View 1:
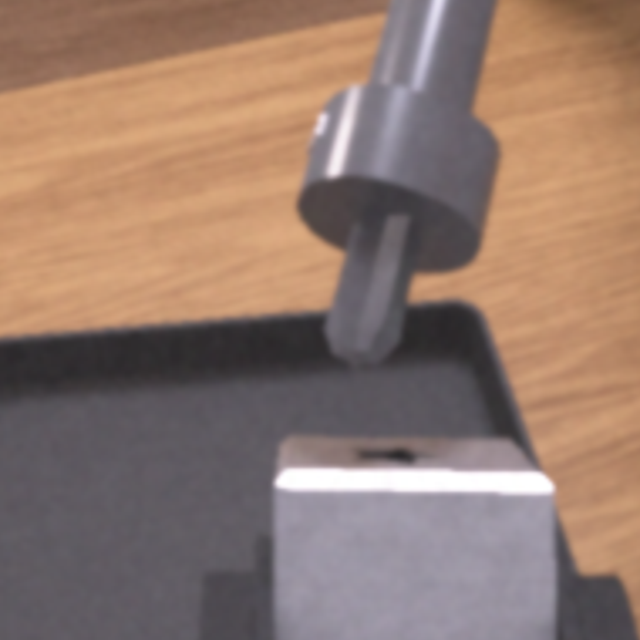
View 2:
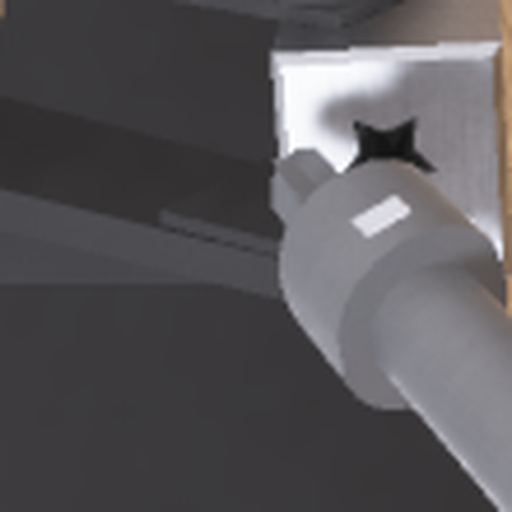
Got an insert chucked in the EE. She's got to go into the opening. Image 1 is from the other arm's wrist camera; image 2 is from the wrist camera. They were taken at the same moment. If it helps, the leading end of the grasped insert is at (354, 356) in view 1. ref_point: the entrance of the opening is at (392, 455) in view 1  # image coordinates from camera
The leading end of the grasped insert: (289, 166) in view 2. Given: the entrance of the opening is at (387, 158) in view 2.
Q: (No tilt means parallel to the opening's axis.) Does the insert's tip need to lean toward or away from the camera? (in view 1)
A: It needs to lean away from the camera.
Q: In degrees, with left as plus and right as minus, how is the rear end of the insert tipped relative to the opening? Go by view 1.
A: -13°
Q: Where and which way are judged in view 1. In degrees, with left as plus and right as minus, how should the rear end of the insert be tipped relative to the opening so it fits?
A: +13°
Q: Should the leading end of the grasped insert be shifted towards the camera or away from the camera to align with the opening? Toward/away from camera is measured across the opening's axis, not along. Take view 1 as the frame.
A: Away
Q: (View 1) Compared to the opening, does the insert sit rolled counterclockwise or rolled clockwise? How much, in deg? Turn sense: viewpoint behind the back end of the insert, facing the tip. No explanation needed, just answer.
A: Counterclockwise, 13°
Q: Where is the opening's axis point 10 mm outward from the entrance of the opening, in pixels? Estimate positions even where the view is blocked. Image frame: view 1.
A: (391, 341)
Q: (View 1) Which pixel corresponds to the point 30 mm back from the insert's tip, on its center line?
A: (425, 79)
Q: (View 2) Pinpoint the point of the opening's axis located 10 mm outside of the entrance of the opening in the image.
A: (383, 202)
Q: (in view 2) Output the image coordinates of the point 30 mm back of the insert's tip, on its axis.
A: (472, 372)
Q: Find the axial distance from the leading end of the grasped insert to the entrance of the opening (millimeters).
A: 9.5 mm
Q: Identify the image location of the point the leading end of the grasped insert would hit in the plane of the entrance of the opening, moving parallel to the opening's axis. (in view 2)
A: (297, 126)
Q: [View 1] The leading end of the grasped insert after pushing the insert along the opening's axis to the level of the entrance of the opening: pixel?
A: (354, 470)
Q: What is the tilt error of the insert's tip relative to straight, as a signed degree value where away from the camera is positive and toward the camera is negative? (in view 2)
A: -9°
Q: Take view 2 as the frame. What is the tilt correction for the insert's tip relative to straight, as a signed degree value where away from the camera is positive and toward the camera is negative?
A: +9°
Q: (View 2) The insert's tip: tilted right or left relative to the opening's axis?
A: Left
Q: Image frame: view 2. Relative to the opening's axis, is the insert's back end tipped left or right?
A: Right
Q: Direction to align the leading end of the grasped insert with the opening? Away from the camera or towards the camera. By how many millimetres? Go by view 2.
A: Away, 1.9 mm
